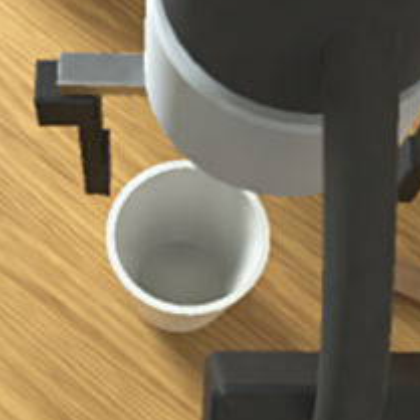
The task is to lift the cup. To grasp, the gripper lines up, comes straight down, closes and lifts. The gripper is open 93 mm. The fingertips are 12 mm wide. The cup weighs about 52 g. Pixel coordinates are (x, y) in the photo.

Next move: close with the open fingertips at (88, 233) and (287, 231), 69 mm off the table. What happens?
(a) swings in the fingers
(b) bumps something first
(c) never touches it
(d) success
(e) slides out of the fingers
d
